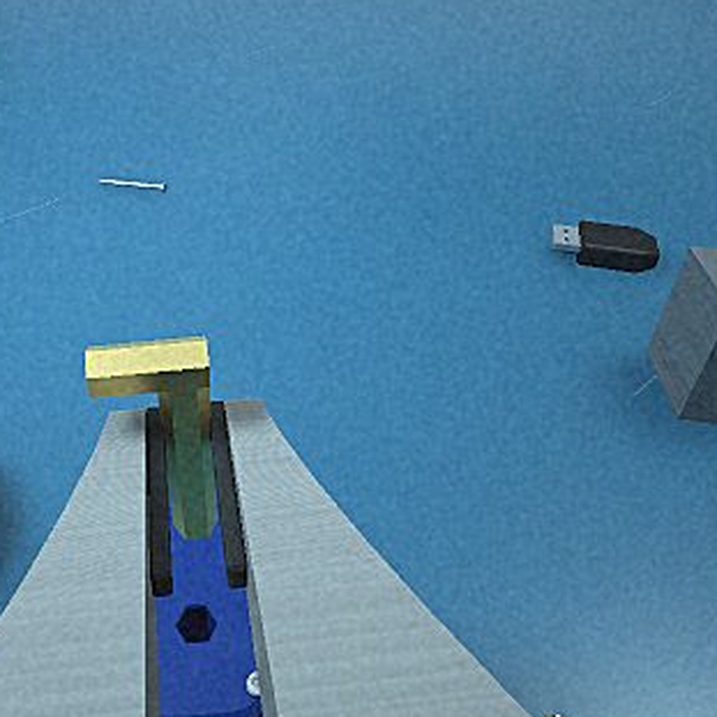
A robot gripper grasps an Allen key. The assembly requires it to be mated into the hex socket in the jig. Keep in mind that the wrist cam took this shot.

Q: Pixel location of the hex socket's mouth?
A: (196, 623)

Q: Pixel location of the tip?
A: (195, 523)

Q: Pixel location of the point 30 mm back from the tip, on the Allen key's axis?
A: (183, 388)

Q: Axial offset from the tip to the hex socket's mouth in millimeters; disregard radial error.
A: 34.5 mm

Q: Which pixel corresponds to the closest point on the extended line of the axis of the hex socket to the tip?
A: (185, 511)

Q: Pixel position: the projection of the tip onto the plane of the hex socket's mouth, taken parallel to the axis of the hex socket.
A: (205, 635)

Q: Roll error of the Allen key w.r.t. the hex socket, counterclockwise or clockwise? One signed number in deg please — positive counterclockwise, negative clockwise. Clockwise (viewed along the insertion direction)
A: 3

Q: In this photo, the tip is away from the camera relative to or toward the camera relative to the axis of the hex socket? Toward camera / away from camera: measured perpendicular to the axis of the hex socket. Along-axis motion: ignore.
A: Toward

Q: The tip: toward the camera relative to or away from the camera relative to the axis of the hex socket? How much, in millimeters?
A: Toward, 2.6 mm

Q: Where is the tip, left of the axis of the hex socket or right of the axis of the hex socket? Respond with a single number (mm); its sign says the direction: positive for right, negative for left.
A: 1.4
